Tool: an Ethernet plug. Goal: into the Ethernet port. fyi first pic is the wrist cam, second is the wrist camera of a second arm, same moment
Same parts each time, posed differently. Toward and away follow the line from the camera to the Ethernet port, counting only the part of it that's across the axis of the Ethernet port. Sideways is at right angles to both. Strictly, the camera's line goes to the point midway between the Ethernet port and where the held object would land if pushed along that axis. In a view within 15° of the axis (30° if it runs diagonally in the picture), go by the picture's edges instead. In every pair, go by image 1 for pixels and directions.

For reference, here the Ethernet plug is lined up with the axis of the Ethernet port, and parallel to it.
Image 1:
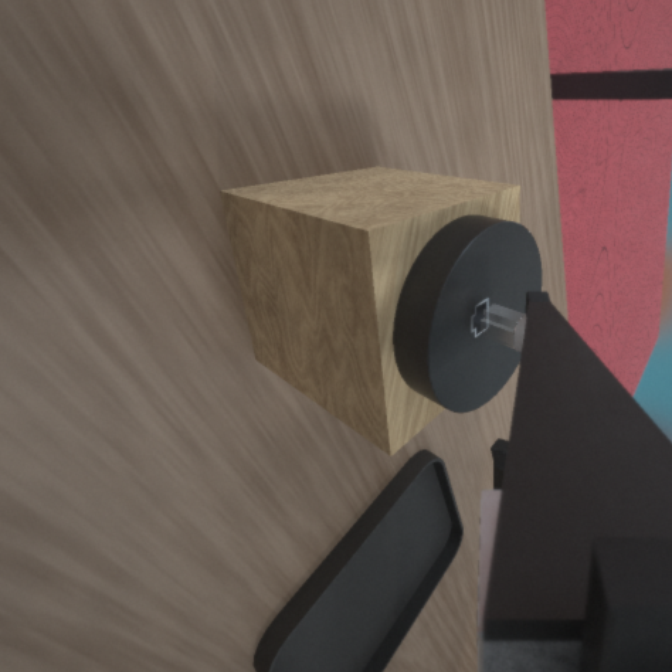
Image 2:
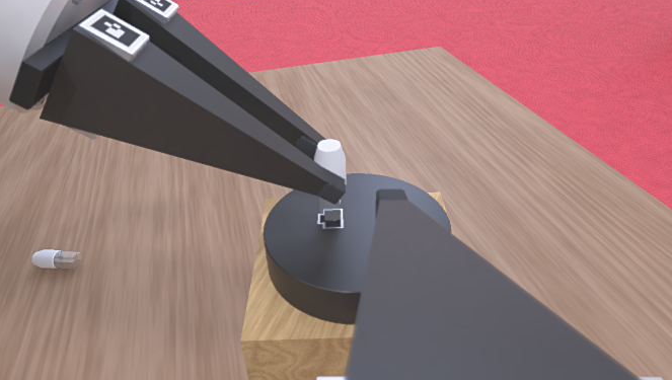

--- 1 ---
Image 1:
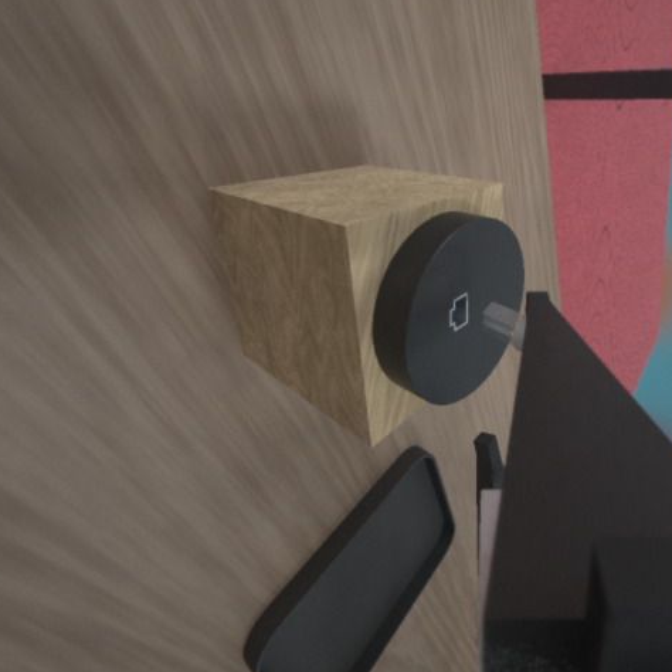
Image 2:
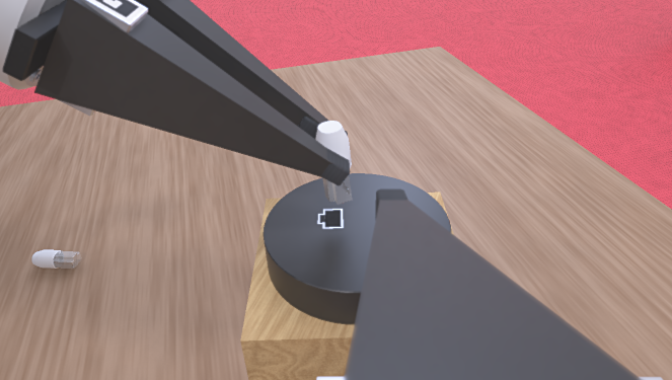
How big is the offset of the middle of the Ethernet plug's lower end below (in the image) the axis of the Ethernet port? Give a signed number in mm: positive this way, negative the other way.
-2.0

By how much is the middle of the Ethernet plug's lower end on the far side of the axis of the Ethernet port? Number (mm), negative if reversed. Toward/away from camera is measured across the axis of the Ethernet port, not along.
2.8

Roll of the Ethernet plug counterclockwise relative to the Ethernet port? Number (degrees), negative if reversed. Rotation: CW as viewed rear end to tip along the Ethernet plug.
22
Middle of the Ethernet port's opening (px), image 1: (460, 311)
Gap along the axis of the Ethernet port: 12.1 mm

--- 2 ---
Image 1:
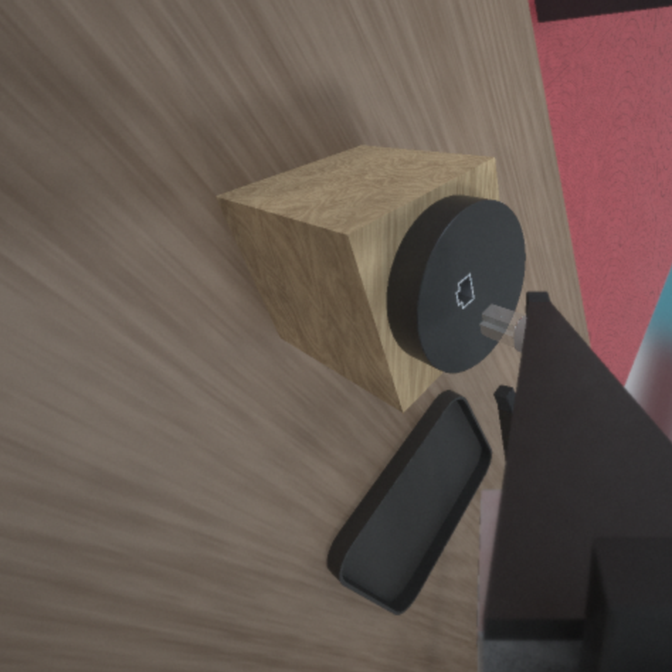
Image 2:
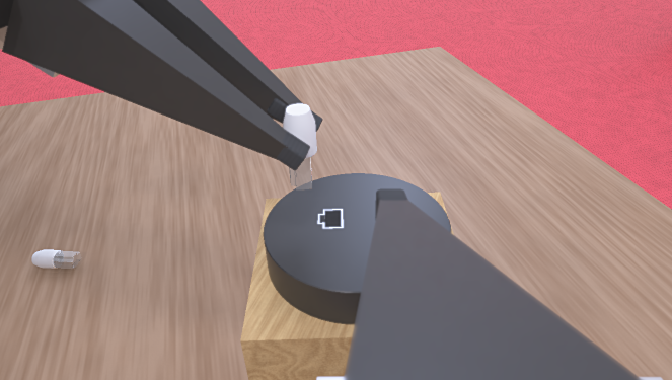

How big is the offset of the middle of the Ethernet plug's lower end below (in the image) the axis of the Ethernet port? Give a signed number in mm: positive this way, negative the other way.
8.0

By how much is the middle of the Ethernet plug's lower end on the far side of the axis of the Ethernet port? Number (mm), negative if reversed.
-7.7

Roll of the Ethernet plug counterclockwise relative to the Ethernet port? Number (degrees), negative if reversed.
3
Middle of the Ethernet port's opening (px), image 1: (466, 291)
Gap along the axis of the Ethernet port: 19.7 mm

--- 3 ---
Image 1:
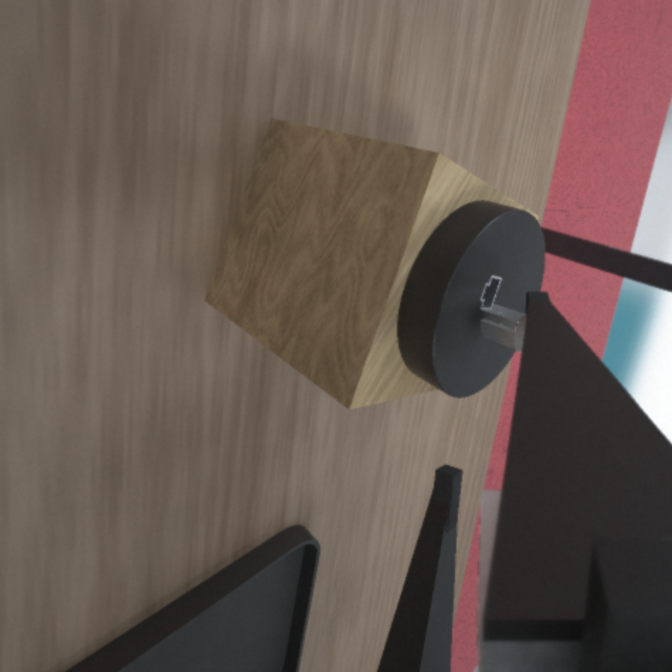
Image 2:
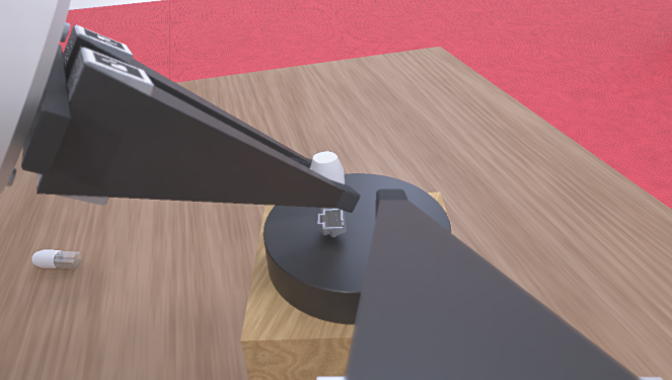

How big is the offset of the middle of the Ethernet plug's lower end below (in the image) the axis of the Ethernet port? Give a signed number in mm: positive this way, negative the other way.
10.0

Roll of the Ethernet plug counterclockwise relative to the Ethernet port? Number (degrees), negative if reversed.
27
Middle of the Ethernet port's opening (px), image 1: (491, 293)
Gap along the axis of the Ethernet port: 2.6 mm
